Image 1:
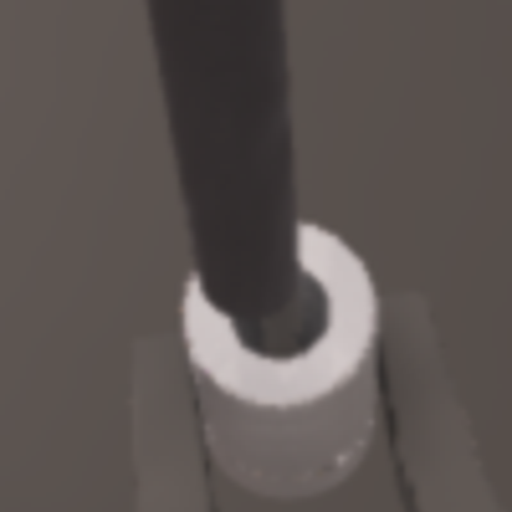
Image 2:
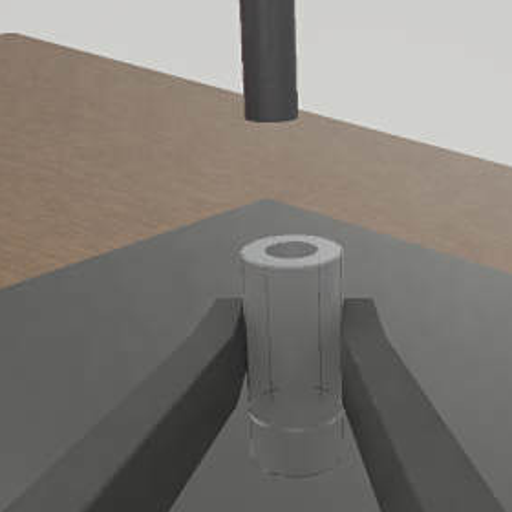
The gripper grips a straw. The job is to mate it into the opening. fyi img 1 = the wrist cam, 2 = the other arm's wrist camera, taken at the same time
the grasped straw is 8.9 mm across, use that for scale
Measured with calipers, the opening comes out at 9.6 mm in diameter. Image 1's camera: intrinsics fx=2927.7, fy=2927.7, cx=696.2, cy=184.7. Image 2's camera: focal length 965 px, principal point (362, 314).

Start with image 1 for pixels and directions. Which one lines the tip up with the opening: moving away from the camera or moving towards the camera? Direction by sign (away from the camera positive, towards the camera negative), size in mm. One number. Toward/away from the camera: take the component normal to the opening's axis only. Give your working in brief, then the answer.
Image 1: tip at (249, 270), opening at (280, 311)
Image 2: tip at (271, 117), opening at (291, 249)
Let g be the gap along the axis, d the offset away from image 1's camera, and s the offset to the right in image 1
s ≈ -2.4 mm
In image 1 it looks 3.7 mm out along the axis: 0.27 g + 0.96 d + 0.01 s = 3.7
In image 2 it looks 22.0 mm out along the axis: 0.95 g + 0.32 d - 0.04 s = 22.0
Solving: g = 24.0 mm, d = -2.9 mm
=> +2.9
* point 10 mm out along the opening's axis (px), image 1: (277, 281)
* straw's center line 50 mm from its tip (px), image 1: (223, 67)
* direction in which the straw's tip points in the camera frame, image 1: [-0.11, 0.31, 0.94]
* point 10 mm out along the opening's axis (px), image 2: (290, 195)
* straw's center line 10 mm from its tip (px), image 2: (269, 55)
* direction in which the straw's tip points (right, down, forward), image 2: [0.00, 0.92, 0.38]
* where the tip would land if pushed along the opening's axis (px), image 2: (276, 254)
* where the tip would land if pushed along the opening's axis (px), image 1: (258, 344)
